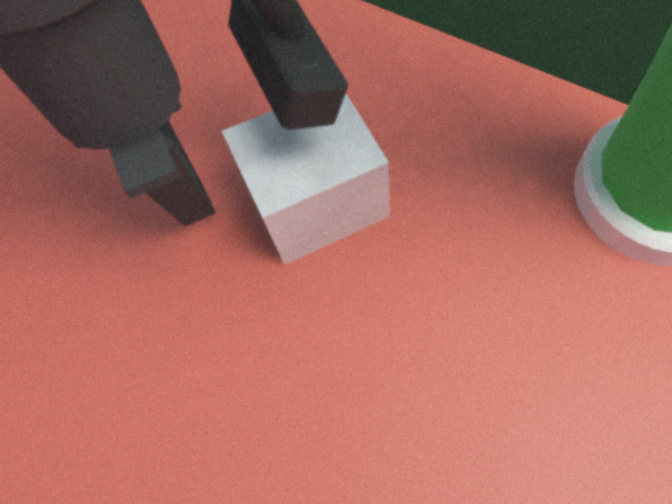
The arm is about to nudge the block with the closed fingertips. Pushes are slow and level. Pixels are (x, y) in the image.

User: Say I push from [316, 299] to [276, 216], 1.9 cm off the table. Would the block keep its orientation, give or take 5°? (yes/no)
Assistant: no
